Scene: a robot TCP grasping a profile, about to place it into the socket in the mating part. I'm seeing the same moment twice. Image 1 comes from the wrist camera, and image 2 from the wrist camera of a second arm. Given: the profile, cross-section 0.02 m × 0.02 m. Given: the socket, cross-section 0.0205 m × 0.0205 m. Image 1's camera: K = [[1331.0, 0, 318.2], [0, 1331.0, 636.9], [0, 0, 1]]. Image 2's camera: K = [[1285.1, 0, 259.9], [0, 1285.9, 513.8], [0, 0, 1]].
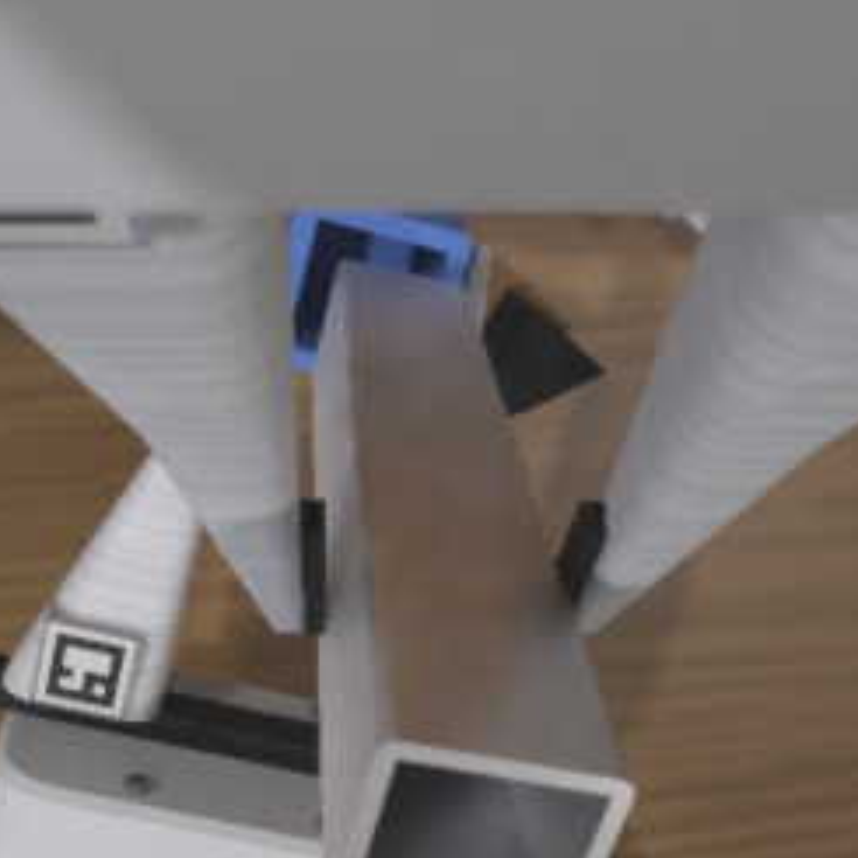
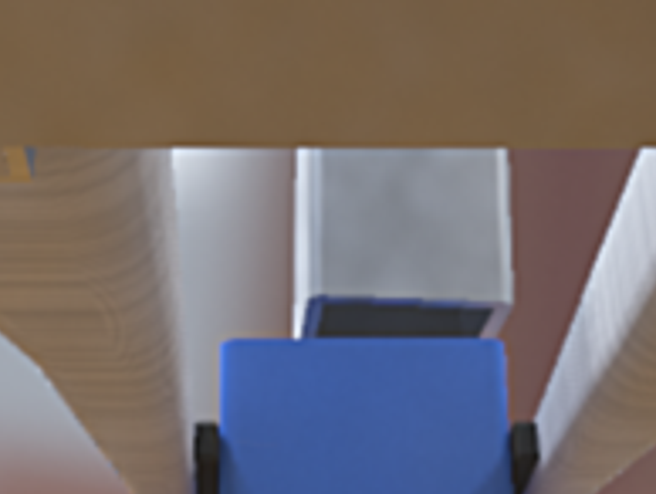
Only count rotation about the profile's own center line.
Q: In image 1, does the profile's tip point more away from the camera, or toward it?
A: away
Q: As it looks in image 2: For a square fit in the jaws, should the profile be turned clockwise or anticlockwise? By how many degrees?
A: 12.7° clockwise
